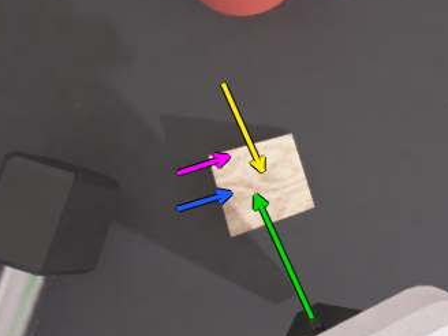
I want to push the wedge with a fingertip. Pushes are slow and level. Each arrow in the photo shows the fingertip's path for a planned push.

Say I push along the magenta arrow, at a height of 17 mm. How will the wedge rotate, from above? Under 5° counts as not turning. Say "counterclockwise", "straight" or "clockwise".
clockwise
